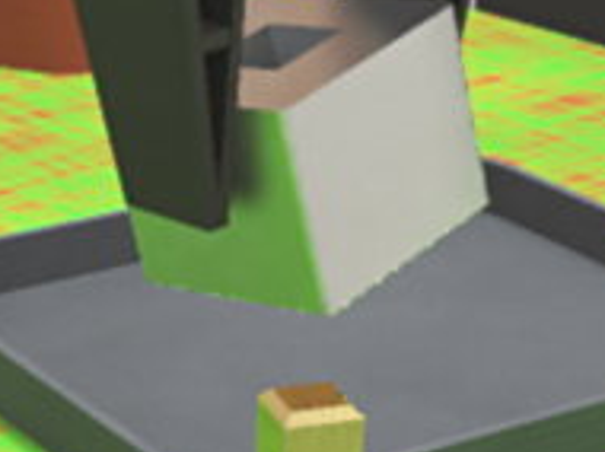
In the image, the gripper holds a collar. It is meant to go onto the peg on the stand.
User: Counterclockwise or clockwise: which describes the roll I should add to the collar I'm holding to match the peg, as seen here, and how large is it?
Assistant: Clockwise, 29°.

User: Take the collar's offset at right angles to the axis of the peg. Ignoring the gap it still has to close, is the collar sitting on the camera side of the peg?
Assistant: No

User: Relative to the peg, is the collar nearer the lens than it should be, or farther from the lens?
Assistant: Farther

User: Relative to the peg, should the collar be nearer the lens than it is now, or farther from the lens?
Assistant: Nearer

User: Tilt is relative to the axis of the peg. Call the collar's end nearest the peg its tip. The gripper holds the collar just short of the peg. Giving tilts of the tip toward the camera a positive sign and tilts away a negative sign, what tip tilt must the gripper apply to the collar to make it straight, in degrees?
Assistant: +4°

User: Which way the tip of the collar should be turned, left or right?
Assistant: It should be turned to the left.
